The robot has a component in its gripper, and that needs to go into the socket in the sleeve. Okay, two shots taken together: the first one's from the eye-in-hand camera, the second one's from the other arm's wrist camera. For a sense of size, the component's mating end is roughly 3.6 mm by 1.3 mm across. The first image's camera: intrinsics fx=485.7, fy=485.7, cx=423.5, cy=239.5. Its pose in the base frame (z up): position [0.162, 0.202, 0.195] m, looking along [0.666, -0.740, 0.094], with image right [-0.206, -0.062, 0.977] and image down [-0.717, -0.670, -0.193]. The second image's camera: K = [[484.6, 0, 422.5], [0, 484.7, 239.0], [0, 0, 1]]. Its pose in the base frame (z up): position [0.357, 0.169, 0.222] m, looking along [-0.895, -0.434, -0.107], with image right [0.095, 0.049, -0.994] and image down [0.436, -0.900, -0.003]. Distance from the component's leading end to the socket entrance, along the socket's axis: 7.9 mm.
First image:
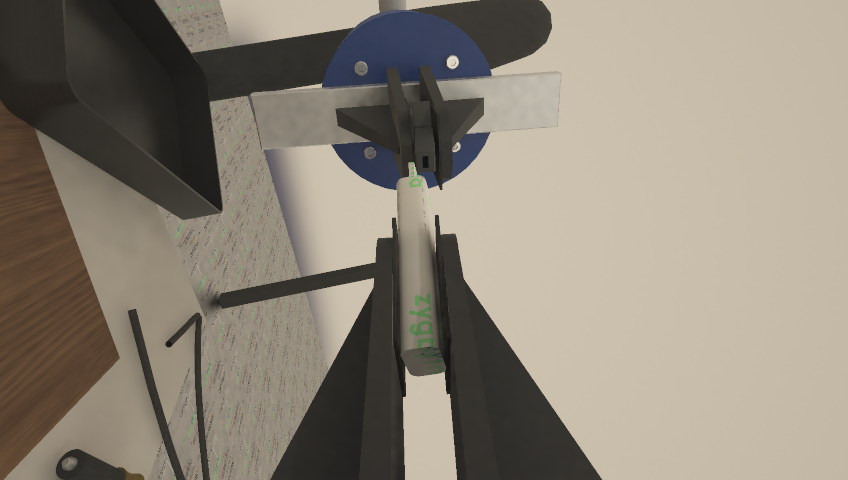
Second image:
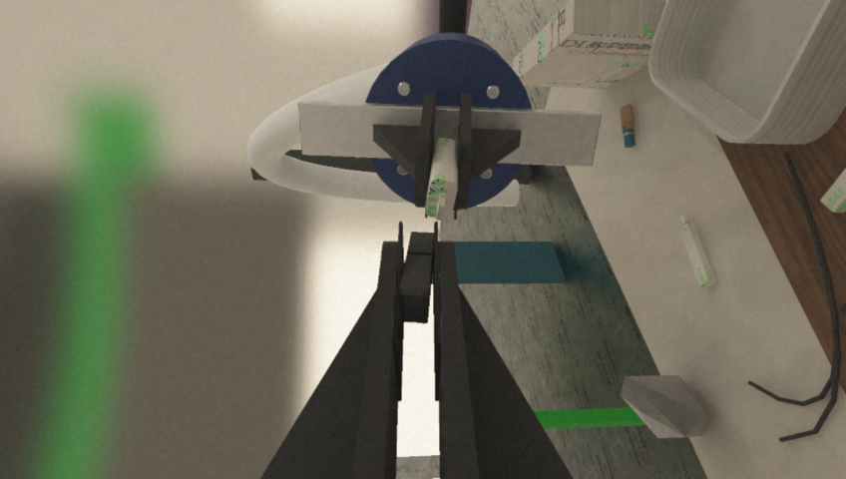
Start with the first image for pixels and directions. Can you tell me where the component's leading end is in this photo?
(412, 167)
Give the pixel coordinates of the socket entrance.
(425, 162)
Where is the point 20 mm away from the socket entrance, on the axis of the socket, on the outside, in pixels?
(429, 215)
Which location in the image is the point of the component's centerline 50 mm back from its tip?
(423, 349)
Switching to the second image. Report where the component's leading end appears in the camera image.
(440, 213)
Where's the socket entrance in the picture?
(422, 246)
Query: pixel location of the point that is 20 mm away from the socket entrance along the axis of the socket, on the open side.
(427, 212)
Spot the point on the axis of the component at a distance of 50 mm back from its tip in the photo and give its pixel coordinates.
(444, 155)
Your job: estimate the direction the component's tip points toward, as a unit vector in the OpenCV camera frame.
[-0.06, 0.42, -0.90]
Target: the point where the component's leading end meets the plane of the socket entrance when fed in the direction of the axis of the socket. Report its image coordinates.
(438, 227)
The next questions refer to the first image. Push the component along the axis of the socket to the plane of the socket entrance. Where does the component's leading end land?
(411, 147)
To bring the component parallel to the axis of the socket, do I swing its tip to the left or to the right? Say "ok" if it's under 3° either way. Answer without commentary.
ok
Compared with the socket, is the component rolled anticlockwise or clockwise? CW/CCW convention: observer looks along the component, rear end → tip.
anticlockwise
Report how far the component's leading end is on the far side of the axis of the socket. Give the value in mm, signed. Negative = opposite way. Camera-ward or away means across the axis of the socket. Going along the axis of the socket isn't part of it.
-4.9
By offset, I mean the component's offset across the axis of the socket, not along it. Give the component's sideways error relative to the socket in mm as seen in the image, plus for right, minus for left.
-3.4 mm
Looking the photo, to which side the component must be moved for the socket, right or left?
Right
